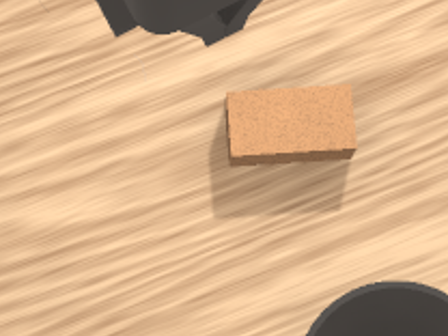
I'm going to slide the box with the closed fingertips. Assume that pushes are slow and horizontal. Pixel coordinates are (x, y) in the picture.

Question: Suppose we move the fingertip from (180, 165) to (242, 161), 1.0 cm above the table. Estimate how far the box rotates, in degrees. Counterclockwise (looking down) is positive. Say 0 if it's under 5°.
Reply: 16

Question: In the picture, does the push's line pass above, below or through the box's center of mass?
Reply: Below it

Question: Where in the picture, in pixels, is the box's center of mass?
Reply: (289, 126)
